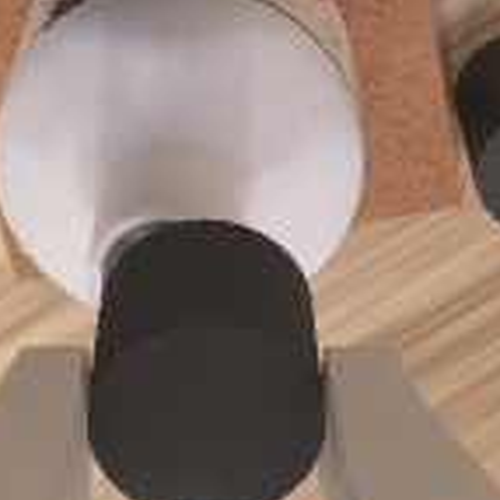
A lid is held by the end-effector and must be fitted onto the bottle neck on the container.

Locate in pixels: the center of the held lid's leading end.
(206, 313)

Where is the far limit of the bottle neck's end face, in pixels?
(162, 345)

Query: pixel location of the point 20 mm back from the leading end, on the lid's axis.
(206, 426)

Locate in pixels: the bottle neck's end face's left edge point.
(86, 272)

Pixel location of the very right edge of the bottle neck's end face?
(247, 283)

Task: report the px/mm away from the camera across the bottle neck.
8.1

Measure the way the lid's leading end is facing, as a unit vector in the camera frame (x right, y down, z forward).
[0.00, -0.39, 0.92]

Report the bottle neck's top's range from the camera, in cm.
17.5 cm

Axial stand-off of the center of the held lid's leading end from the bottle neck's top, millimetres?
11.8 mm

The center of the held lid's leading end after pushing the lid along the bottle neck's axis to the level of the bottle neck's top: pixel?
(209, 253)

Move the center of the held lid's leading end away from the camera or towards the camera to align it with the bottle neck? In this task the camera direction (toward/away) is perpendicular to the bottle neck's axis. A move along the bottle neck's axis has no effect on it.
Away

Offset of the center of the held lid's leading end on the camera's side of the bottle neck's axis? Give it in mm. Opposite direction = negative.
3.4

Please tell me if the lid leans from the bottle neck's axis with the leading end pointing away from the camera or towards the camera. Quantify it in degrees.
Away, 2°

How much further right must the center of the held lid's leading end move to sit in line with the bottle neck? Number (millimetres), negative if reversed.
-4.3

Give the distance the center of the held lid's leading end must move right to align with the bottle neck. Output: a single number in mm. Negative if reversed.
-4.3
